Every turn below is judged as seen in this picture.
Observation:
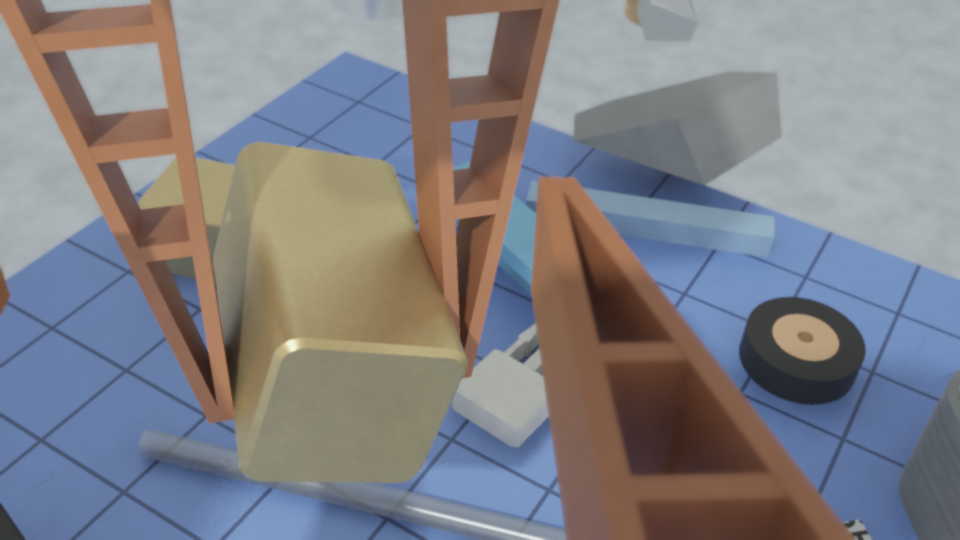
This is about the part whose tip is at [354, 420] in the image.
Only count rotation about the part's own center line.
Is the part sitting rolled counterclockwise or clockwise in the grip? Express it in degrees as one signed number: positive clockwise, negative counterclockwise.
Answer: 18
